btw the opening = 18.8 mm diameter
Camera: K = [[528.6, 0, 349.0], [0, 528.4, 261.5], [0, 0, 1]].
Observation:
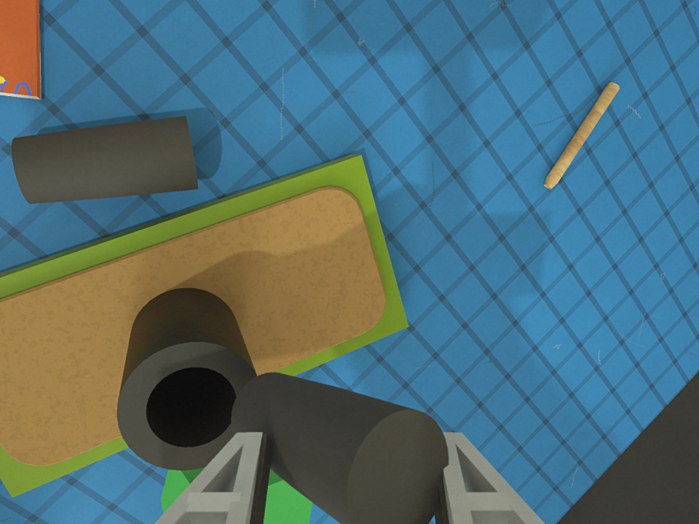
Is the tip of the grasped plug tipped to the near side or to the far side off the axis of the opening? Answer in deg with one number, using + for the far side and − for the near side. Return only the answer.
8
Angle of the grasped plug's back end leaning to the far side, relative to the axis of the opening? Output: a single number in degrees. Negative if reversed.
-8
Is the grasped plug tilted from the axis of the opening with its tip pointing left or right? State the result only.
left
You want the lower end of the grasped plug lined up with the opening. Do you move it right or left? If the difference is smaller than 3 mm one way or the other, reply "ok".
left
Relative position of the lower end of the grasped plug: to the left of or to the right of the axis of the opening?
right
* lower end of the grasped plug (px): (268, 412)
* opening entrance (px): (192, 407)
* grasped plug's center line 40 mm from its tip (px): (398, 476)
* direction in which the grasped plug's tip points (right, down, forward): [-0.59, 0.00, 0.80]
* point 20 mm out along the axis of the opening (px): (197, 460)
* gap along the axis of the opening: 10.1 mm
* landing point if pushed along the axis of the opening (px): (260, 390)
